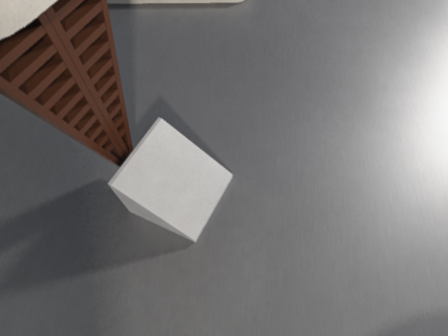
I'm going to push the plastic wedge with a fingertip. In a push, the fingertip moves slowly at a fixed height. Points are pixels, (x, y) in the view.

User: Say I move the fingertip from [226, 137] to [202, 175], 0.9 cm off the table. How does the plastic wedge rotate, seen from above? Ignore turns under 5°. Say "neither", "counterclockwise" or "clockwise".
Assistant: clockwise

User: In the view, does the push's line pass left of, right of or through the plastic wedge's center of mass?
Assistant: Right of it

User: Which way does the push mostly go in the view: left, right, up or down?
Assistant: down
